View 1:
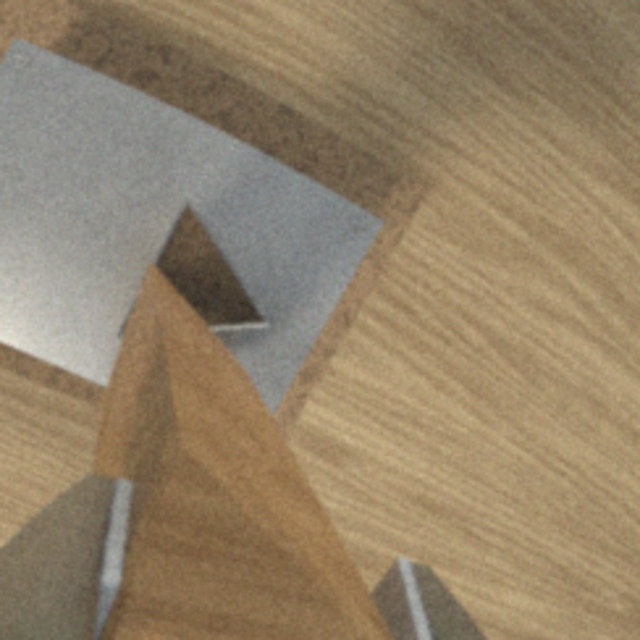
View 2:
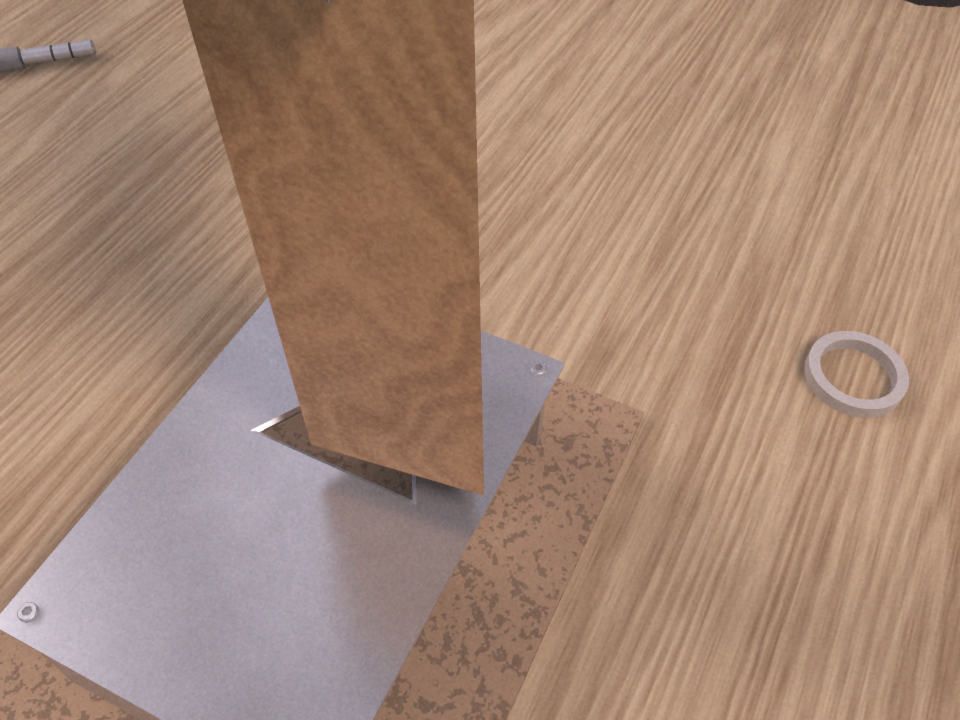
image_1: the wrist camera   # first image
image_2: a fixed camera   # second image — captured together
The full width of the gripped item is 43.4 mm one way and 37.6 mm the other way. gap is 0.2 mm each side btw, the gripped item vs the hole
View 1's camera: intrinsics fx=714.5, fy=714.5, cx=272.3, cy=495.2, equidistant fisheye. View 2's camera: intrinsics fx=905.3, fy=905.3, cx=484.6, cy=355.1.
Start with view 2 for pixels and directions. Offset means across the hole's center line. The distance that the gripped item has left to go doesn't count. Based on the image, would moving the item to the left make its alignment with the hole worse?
No
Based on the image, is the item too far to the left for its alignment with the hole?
No
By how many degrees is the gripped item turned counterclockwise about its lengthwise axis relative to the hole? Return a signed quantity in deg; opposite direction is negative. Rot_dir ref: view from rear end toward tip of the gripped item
7
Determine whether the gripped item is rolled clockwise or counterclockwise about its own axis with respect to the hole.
Counterclockwise
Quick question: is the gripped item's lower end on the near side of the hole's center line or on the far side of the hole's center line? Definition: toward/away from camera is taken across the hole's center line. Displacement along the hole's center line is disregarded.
Near side
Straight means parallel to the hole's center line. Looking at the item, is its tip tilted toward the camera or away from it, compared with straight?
toward
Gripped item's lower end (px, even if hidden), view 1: (166, 344)
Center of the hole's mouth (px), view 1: (191, 287)
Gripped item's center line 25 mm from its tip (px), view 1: (170, 365)
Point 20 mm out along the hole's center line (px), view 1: (195, 300)
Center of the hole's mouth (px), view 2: (360, 424)
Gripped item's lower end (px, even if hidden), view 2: (416, 430)
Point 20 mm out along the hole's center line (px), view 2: (352, 378)
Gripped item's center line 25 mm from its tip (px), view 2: (408, 365)
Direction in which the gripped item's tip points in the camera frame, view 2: [0.01, 0.63, 0.78]
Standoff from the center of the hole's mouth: 0.97 cm
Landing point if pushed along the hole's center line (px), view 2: (417, 451)
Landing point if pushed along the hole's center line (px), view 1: (165, 335)
